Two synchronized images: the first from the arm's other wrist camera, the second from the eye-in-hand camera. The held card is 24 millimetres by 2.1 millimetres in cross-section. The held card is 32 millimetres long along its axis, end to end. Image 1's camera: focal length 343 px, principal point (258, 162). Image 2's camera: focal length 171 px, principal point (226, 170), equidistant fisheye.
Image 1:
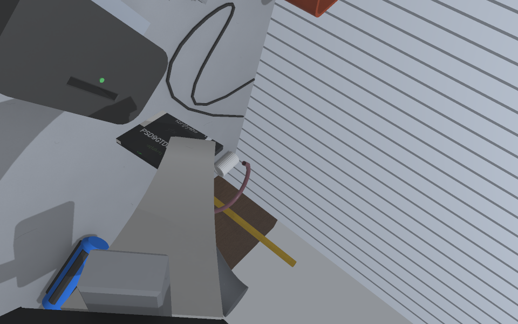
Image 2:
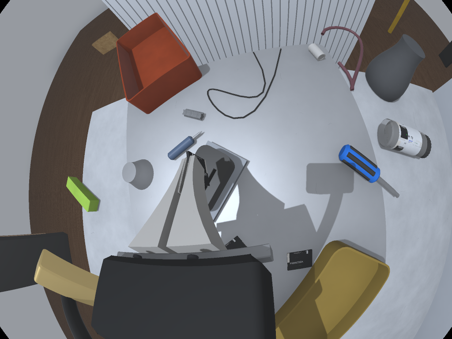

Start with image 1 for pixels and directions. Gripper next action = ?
Swing the held card's back end 5° down in the image, pivoting on its leading end. Roll it 42° clockwise, as seen from its back end. Move the held card 6.5 mm towards the camera. Then guide it straight in.
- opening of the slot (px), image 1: (95, 90)
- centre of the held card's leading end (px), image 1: (140, 125)
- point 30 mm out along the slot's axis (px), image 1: (147, 131)
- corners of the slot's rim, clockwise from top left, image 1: (71, 77), (118, 95), (115, 101), (67, 84)
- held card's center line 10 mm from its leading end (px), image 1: (159, 136)
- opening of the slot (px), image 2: (209, 180)
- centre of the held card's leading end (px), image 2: (206, 173)
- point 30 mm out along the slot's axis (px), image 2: (198, 177)
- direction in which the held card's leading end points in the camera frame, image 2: [0.29, 0.17, 0.94]
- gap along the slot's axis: 21.5 mm
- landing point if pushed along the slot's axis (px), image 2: (213, 175)
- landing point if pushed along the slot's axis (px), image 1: (104, 97)

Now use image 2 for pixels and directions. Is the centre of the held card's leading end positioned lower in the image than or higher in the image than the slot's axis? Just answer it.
higher

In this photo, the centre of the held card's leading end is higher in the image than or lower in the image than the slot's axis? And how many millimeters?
higher, 5.8 mm
